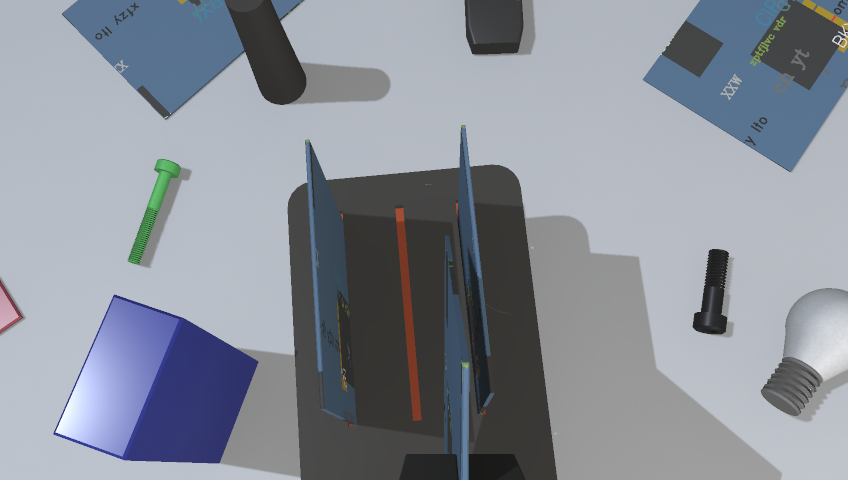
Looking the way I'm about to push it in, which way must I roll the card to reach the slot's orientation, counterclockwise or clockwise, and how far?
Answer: Counterclockwise, 5°.
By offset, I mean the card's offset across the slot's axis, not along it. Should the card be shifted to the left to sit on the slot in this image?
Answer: Yes
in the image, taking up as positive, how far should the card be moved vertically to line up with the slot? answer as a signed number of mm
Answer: +14 mm
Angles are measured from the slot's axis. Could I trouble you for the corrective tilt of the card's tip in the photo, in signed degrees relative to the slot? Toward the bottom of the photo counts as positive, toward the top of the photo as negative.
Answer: +26°
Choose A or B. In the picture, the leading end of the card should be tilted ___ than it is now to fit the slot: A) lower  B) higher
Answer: A
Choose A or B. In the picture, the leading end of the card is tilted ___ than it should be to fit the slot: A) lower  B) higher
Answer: B
